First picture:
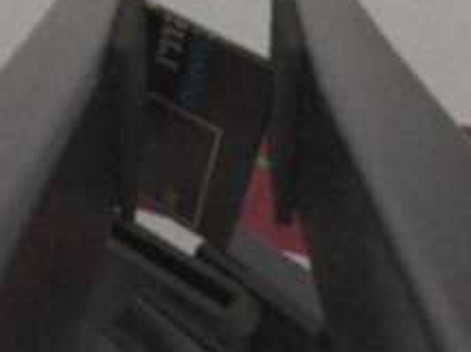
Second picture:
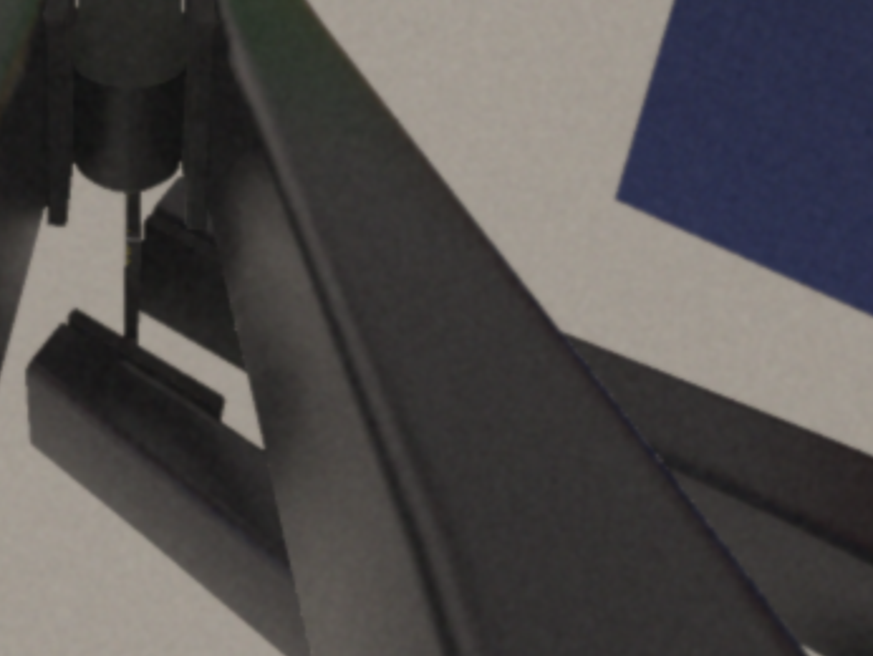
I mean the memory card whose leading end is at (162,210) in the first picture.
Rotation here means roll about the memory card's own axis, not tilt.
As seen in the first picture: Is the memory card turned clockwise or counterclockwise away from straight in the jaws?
clockwise
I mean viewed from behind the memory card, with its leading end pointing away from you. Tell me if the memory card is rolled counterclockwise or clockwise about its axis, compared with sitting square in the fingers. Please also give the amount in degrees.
clockwise, 33°
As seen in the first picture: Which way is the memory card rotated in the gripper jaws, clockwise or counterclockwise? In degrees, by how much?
clockwise, 33°
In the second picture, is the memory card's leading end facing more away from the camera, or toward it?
toward
